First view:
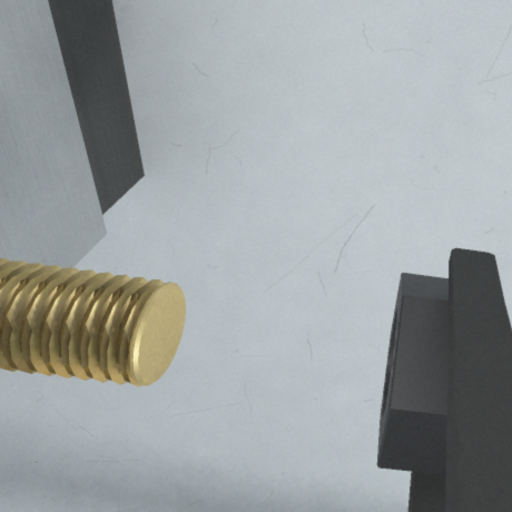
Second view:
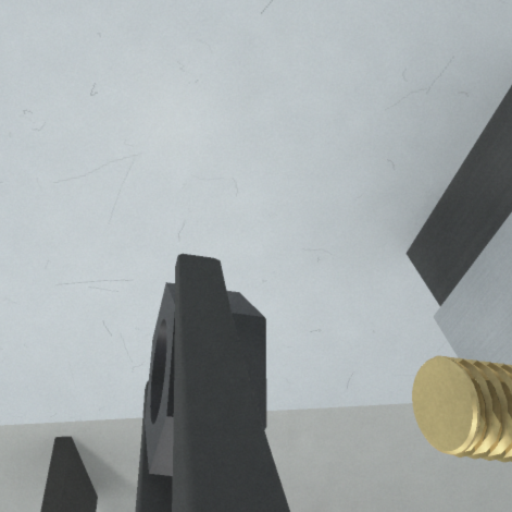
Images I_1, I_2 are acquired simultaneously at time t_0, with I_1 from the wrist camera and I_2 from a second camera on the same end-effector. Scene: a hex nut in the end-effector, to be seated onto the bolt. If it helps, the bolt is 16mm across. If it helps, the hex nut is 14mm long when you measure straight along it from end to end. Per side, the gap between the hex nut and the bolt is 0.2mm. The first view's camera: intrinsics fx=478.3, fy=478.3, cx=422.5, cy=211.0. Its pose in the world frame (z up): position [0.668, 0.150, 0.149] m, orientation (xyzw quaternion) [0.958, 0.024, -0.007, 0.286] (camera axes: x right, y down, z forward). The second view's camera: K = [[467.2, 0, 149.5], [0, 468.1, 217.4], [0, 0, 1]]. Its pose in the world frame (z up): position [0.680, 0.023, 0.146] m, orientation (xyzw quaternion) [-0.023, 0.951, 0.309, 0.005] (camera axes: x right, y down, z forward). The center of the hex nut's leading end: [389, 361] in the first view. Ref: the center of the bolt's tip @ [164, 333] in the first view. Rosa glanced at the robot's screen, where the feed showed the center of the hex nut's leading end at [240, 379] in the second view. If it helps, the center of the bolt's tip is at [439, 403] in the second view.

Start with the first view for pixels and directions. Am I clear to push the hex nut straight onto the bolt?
Yes. It's lined up and straight, so slide it straight on.
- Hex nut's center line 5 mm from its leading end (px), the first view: [421, 365]
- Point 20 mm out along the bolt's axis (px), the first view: [295, 349]
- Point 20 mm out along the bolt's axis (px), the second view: [326, 390]
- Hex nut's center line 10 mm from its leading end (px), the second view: [180, 372]
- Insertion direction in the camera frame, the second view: [0.99, 0.14, 0.07]
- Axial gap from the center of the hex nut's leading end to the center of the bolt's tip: 34.7 mm
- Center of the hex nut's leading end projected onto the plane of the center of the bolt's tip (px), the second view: [439, 403]
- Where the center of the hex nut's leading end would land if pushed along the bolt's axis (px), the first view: [164, 333]

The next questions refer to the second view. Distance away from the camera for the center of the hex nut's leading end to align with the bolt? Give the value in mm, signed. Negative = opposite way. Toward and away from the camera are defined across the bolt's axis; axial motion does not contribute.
0.0
